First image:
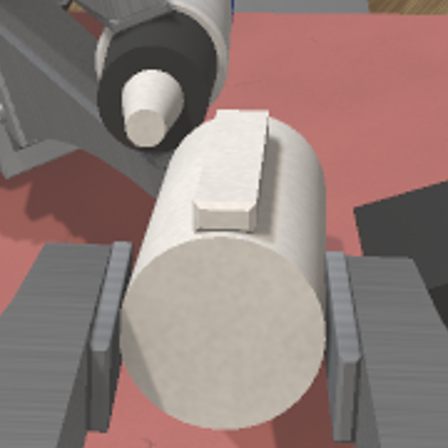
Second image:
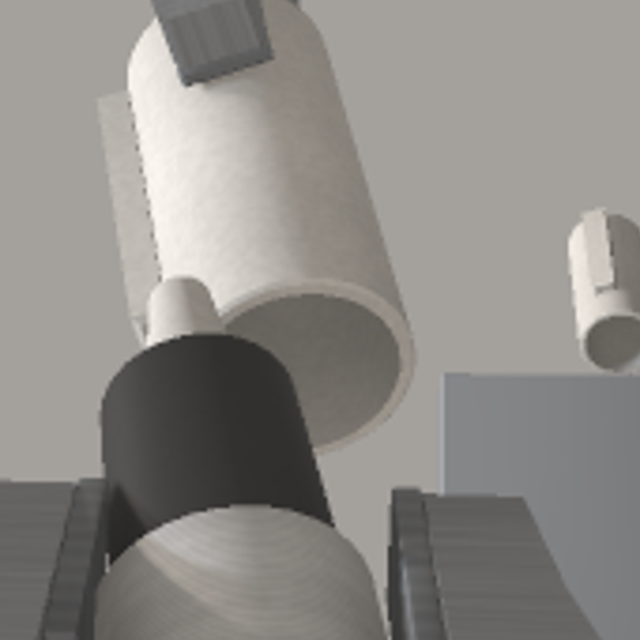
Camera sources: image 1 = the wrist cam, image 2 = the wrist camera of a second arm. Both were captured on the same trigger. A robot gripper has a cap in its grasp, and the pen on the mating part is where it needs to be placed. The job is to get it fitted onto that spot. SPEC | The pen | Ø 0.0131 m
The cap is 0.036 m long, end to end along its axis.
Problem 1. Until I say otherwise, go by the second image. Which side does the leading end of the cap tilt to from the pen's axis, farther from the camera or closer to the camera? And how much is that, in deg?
farther, 2.5°
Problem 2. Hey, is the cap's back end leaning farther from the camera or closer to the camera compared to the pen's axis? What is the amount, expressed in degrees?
closer, 2.5°
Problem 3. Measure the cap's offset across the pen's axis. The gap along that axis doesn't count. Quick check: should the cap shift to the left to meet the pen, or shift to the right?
It should shift to the left.
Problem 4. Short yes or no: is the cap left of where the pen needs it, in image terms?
No
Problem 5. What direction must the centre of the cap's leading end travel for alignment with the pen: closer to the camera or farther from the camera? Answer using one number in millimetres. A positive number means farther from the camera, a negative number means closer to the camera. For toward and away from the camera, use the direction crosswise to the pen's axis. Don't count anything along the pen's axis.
-9.3
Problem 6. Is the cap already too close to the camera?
No
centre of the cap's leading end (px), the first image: (245, 189)
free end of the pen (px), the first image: (145, 128)
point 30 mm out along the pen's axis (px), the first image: (120, 229)
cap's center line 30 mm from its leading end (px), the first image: (226, 304)
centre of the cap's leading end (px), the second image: (298, 374)
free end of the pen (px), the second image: (180, 301)
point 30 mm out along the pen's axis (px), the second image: (139, 59)
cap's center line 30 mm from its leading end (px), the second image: (238, 118)
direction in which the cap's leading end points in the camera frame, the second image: [0.13, 0.61, -0.78]
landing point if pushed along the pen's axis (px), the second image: (302, 392)
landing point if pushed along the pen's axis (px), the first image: (245, 183)
